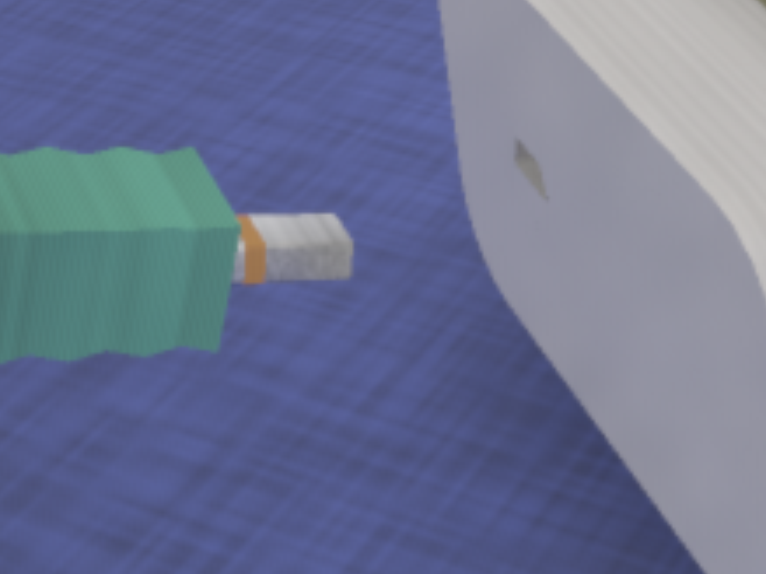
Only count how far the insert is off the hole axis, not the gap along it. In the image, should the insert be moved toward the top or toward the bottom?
Top
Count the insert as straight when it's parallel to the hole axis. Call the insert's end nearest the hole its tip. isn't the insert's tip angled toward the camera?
no
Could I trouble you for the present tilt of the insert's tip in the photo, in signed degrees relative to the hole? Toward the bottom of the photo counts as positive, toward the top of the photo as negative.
+15°
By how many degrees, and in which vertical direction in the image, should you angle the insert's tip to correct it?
15° up
